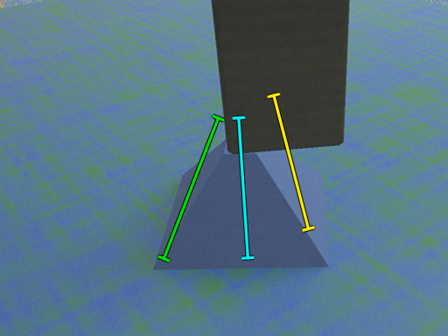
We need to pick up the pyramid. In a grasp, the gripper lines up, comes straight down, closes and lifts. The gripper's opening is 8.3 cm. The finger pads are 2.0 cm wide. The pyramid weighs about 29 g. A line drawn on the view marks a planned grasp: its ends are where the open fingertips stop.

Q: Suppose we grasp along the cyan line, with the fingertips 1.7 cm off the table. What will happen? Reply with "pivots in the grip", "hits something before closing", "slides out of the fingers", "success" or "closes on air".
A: slides out of the fingers
